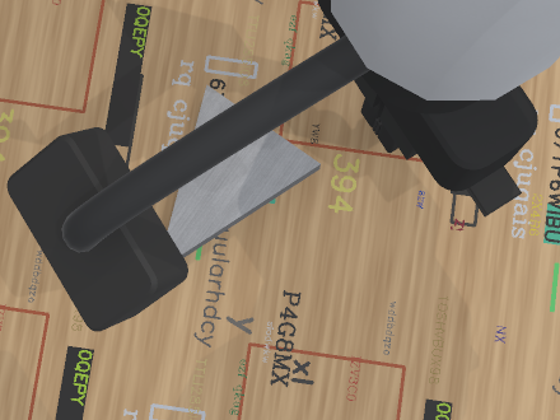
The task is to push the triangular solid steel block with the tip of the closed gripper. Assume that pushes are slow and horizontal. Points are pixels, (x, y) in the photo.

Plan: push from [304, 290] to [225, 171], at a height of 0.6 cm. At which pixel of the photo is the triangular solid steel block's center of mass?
[228, 175]

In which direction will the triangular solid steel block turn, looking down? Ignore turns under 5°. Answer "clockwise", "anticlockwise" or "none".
none
